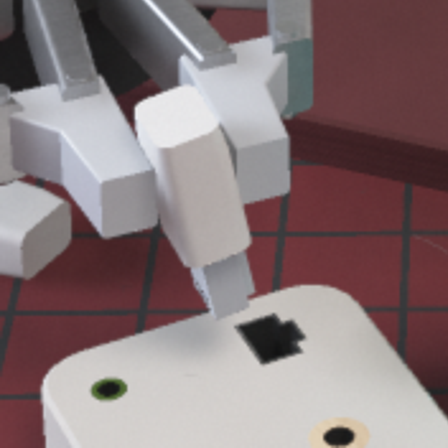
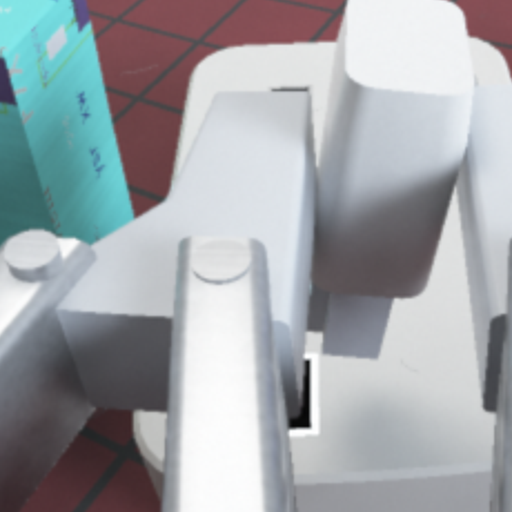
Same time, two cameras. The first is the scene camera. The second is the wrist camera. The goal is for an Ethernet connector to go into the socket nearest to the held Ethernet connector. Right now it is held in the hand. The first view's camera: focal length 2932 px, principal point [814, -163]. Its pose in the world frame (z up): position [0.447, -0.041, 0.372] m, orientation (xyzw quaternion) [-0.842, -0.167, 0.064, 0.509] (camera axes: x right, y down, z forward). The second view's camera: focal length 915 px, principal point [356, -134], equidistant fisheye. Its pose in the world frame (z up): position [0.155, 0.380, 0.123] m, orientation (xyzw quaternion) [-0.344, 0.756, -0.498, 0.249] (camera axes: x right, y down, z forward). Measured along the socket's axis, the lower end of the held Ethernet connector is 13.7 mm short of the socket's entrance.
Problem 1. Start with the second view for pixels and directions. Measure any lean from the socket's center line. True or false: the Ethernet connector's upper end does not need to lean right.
true
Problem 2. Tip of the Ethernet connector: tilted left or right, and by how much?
Left by 9°
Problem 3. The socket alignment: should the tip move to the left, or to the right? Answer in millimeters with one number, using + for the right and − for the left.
-9.1
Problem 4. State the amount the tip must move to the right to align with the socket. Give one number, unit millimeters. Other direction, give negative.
-9.1
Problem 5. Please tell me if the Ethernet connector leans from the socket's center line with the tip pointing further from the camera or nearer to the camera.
Further
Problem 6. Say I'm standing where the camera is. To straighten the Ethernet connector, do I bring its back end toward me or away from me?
Away
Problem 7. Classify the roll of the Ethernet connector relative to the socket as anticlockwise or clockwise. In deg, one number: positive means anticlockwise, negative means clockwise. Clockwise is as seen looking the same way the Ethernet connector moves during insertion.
-3
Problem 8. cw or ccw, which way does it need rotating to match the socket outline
ccw
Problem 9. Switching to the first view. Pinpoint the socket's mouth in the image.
[268, 339]
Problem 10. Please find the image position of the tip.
[222, 297]
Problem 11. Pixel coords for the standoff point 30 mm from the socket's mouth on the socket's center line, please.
[264, 208]
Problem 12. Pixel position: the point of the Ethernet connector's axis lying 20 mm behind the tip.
[201, 213]
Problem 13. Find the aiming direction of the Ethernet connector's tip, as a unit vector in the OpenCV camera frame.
[0.09, 0.84, 0.53]
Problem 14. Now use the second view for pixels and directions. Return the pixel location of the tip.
[350, 321]
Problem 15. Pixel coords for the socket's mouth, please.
[284, 393]
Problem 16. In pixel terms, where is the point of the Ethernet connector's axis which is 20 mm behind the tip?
[374, 208]
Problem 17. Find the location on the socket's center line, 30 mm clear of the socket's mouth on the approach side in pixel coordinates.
[261, 240]
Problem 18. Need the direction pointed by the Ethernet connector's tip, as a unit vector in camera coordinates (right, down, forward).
[-0.13, 0.91, 0.39]
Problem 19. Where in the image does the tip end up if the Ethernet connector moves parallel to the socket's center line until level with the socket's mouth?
[354, 384]
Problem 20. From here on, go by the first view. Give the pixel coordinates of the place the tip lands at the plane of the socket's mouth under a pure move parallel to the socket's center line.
[225, 356]
